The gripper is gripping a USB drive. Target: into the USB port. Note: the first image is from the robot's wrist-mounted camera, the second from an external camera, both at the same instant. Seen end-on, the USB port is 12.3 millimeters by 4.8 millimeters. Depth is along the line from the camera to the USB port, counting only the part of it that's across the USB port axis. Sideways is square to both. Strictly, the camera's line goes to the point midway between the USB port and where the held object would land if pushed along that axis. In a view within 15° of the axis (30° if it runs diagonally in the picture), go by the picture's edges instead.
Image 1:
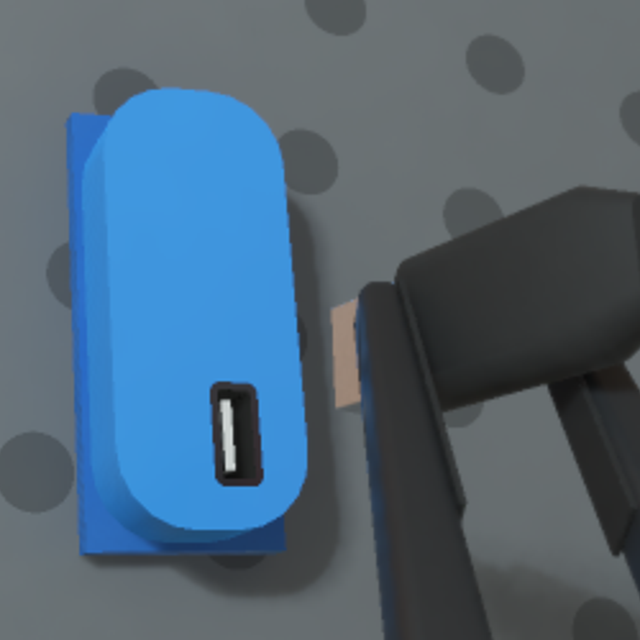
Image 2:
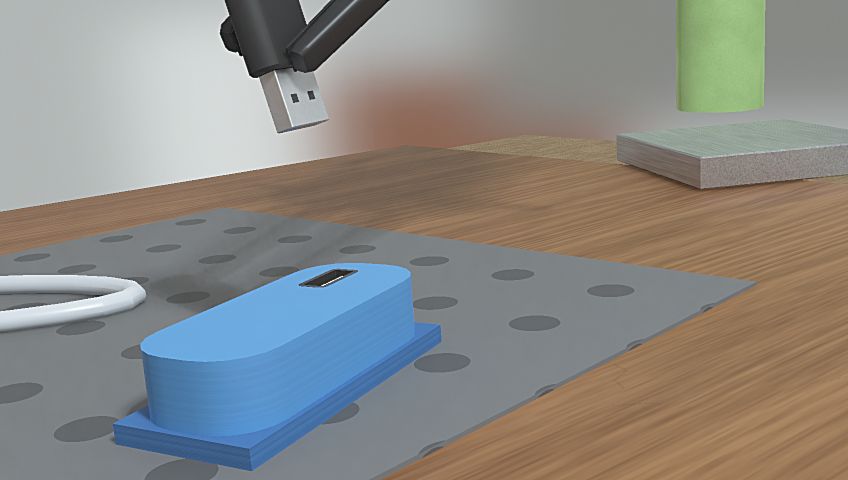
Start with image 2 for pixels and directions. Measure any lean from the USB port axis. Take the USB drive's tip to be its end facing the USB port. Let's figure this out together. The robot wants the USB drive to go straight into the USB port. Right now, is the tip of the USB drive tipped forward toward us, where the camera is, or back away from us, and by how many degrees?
Forward toward us, 10 degrees.
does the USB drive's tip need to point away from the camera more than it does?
yes
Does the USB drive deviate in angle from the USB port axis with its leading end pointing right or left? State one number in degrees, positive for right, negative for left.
13
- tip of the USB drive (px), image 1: (347, 361)
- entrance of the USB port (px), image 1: (236, 433)
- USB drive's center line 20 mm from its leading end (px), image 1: (478, 315)
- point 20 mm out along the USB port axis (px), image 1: (294, 400)
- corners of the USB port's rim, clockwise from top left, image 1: (217, 389), (249, 390), (256, 478), (222, 478)
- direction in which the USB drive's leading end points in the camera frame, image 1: [-0.52, 0.27, 0.81]
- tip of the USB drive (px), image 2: (303, 126)
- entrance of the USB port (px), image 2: (328, 277)
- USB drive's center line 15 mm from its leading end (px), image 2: (280, 55)
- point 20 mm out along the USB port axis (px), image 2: (320, 184)
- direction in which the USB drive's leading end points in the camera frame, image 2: [0.30, 0.95, 0.07]
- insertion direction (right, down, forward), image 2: [0.07, 0.97, 0.22]
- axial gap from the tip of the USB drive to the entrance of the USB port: 32.0 mm
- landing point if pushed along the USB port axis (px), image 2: (317, 279)
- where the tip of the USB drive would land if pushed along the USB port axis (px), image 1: (246, 421)
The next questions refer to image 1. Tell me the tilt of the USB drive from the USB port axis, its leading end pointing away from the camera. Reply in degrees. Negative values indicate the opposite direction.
-14
